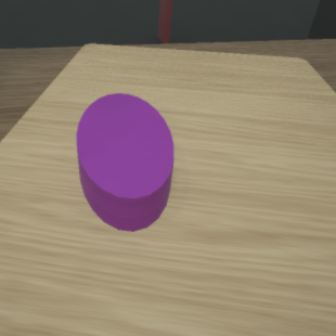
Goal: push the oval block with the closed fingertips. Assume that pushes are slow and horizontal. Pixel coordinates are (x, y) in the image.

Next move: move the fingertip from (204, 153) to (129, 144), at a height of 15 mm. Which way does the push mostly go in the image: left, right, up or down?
left

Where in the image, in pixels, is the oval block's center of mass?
(124, 148)

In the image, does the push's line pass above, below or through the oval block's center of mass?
Through it

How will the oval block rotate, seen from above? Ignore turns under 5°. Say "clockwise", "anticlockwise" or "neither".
neither
